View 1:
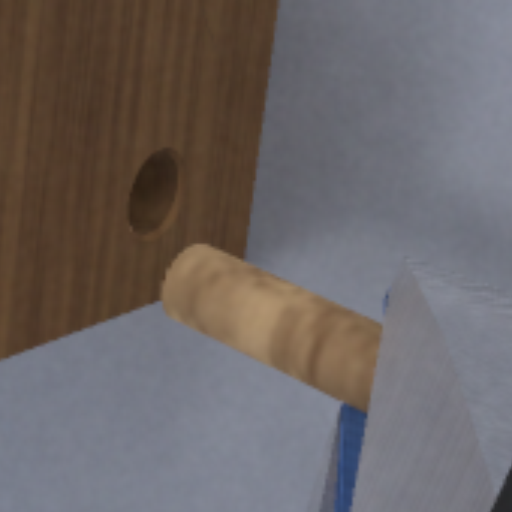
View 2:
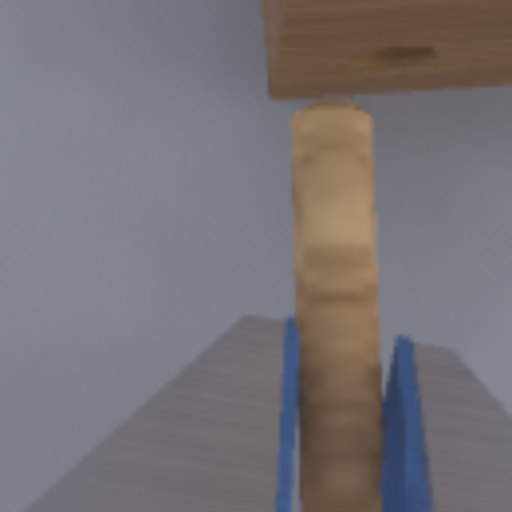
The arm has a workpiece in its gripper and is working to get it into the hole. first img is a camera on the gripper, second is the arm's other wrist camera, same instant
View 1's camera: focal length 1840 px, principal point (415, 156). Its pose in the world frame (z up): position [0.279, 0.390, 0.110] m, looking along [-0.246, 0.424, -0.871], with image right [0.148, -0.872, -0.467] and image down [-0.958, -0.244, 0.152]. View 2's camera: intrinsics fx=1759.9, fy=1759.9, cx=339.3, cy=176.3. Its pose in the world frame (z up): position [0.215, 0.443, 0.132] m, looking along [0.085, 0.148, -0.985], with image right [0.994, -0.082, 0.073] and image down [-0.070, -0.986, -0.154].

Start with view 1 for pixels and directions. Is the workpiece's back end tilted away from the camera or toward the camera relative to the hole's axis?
toward
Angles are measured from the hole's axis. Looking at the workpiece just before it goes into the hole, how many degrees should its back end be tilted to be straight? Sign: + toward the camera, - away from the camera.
-5°
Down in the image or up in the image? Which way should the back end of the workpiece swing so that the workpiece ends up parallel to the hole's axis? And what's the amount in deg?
up, 5°
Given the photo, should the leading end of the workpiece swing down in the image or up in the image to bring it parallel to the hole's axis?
down
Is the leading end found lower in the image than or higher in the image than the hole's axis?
lower
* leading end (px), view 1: (180, 277)
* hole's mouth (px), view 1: (157, 194)
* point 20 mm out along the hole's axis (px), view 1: (356, 256)
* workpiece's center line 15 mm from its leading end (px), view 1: (316, 341)
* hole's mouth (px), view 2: (392, 57)
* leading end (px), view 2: (330, 107)
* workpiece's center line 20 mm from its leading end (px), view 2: (337, 337)
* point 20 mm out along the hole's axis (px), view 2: (413, 284)
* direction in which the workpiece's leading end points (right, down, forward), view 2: [-0.03, -0.96, 0.27]
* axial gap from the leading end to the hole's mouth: 4.4 mm
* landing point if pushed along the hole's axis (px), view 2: (326, 58)
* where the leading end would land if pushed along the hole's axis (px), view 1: (139, 263)
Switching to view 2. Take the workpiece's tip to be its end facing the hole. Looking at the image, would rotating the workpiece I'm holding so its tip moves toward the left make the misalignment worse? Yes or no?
No
